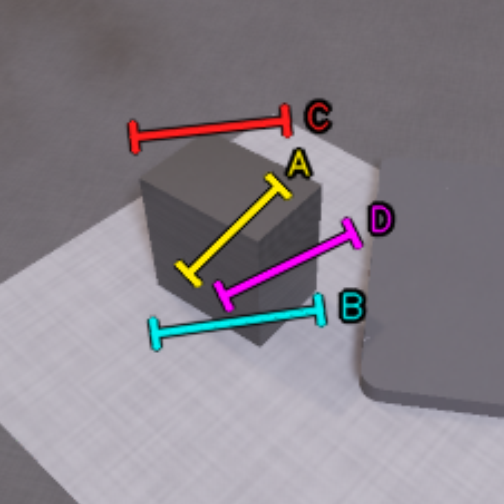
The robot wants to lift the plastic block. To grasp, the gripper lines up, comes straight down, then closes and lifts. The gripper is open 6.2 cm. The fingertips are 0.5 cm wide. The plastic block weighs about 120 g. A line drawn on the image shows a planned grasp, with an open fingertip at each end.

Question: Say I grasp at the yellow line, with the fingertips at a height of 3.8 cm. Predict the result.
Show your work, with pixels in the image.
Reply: Open fingertips: [188, 273] and [278, 186]
Way in: clear.
The fingers overlap it by 2.2 cm from their tips.
Width at the pads: 3.9 cm
Once gripped, the pads press on it head-on.
Weight: about 120 g
Center of mass: [233, 238], 0.3 cm horizontally from the middle of where it's gripped
The pads can hold that.
Answer: It's held firmly, and lifts cleanly.
